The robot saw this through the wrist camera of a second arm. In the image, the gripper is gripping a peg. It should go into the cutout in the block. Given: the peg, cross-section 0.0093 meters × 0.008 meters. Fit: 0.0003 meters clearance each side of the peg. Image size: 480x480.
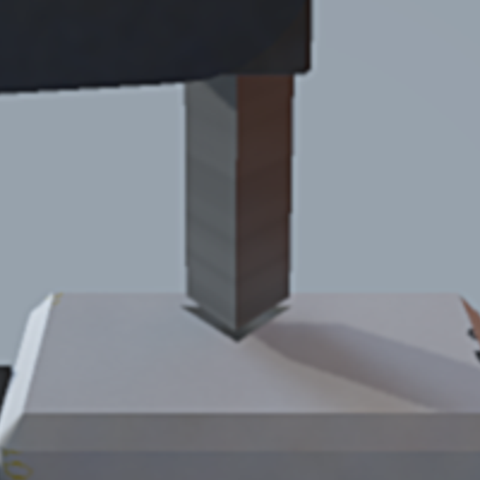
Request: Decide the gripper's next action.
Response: Turn the peg 3° counterclockwise, as seen from its tail end. Then slide it straight in.
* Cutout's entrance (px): (236, 317)
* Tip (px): (236, 307)
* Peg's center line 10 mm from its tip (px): (237, 197)
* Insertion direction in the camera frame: [0.00, 0.92, 0.40]
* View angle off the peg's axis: 69°
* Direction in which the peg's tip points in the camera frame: [0.00, 0.92, 0.40]
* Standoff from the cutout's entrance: 1 mm
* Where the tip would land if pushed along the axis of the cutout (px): (236, 317)
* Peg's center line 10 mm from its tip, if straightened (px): (237, 197)
